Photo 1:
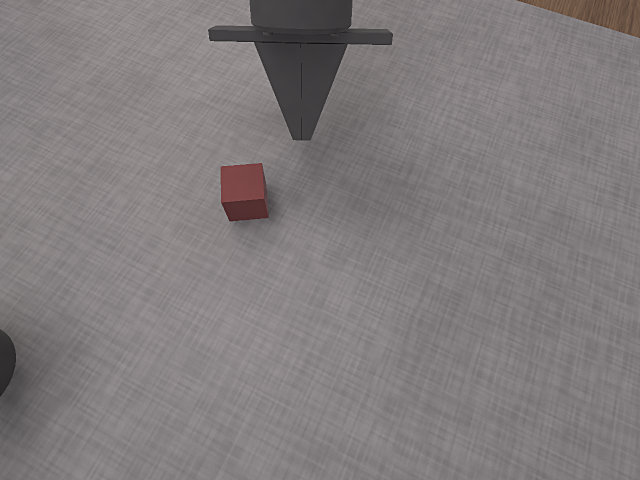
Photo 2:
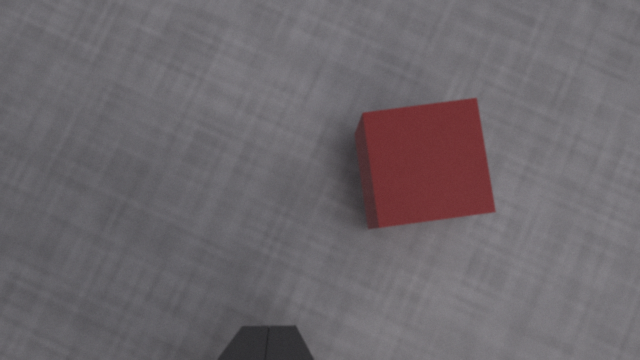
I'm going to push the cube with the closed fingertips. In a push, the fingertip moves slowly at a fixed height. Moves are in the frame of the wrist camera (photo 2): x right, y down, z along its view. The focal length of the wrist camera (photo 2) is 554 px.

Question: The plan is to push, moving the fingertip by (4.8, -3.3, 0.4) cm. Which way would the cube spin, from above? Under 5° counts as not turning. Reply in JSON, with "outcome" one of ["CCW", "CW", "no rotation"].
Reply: {"outcome": "CCW"}
